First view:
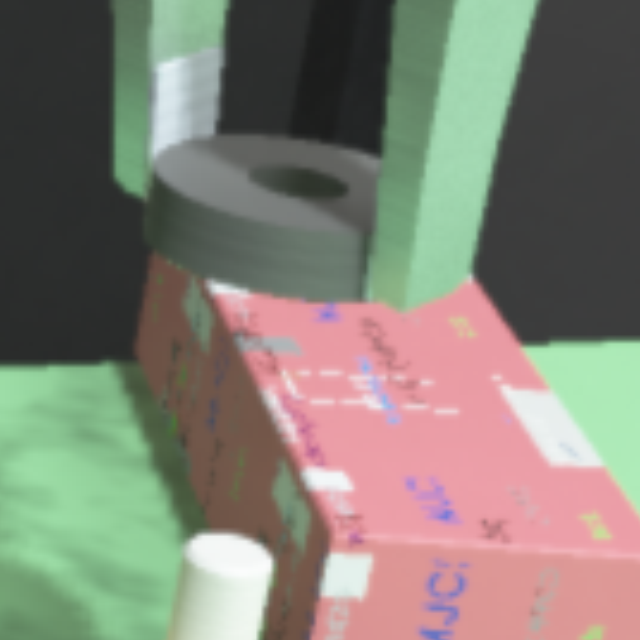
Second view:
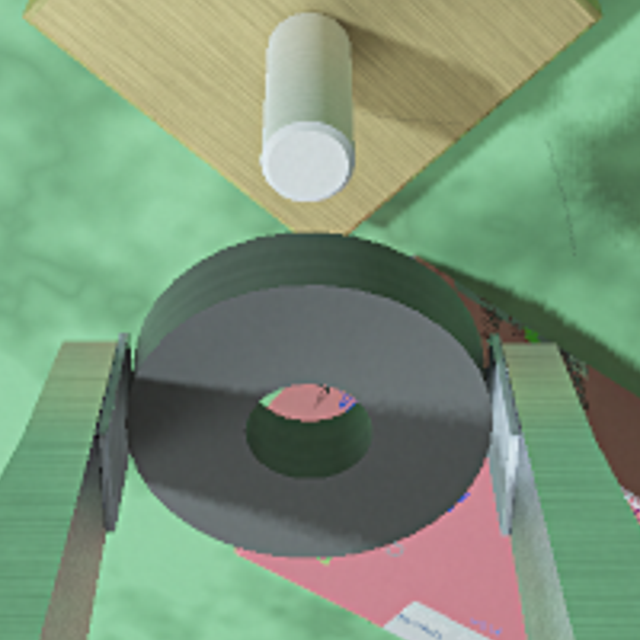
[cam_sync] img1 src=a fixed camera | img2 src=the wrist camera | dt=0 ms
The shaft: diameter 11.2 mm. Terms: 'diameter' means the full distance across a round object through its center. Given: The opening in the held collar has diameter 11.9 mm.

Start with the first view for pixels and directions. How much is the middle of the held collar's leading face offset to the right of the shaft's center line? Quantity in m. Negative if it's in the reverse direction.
0.000
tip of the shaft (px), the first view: (228, 550)
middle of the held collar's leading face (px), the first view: (285, 251)
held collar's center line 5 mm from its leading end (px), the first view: (292, 210)
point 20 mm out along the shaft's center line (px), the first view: (258, 400)
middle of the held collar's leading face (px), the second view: (309, 375)
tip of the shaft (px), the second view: (308, 166)
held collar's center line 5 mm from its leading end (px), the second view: (309, 408)
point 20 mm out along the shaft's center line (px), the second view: (307, 263)
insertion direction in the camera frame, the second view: [0.00, -0.63, 0.77]
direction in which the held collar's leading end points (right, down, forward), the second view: [0.00, -0.64, 0.77]
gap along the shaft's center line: 0.039 m
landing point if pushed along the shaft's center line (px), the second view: (310, 166)
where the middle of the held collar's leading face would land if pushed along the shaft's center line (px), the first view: (227, 549)
